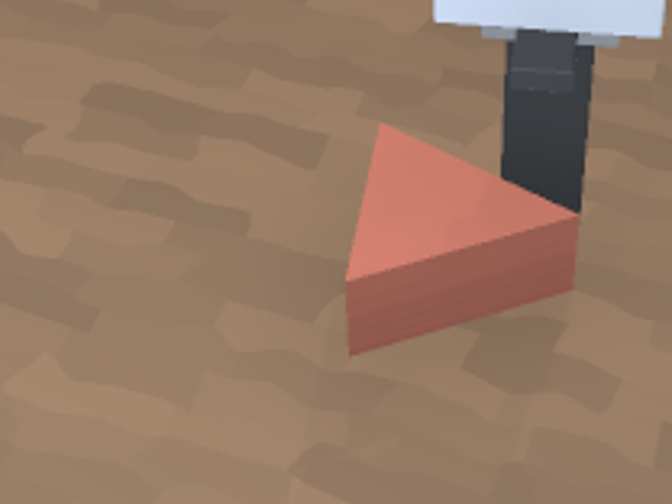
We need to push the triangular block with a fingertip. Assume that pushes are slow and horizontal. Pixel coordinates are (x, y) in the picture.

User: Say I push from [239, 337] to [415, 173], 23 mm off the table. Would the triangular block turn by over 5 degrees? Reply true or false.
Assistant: true
